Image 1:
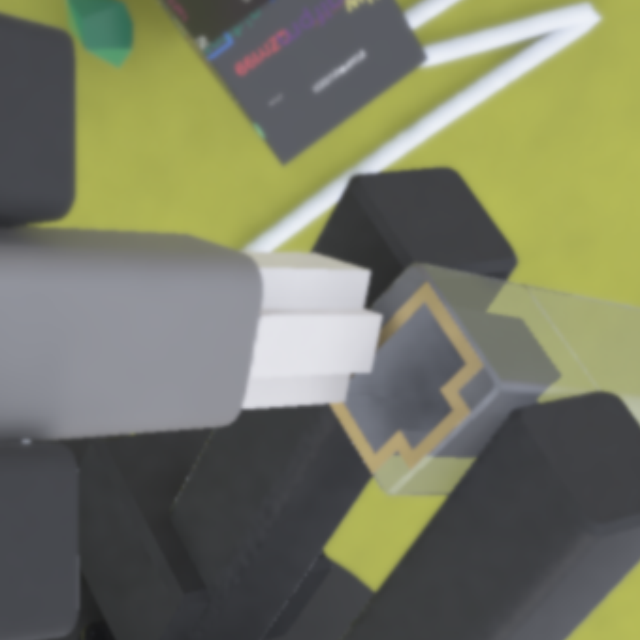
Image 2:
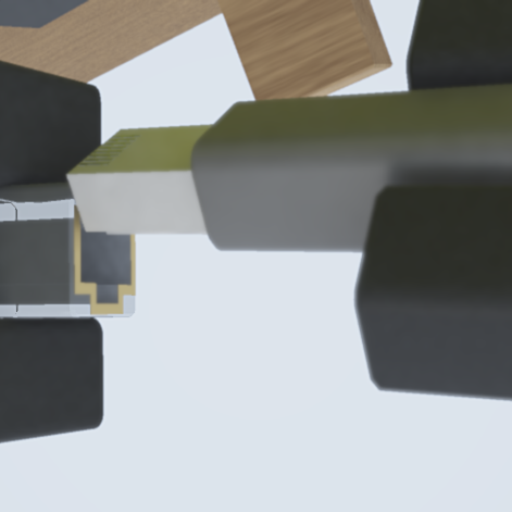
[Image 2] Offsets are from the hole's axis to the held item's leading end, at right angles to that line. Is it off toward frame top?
Yes
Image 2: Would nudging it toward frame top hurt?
Yes
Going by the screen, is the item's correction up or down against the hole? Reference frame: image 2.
The correction is down on the screen.
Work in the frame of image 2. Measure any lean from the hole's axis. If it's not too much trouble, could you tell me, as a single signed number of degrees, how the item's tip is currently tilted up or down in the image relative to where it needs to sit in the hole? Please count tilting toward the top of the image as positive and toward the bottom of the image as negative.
+1.9°
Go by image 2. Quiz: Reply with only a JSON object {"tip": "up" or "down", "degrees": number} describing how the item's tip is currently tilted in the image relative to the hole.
{"tip": "up", "degrees": 1.9}
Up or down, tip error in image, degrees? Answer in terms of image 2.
Up 1.9°
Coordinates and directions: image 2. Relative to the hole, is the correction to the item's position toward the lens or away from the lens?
Away from the lens
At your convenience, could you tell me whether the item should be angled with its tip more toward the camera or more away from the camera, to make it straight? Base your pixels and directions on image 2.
Toward
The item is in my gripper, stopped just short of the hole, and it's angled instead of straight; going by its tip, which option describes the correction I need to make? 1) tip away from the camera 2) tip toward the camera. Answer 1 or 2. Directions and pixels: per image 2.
2
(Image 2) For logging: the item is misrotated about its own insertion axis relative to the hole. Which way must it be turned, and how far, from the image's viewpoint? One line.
clockwise 33.5 degrees
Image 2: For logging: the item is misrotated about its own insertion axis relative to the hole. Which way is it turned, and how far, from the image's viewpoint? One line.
counterclockwise 33.5 degrees
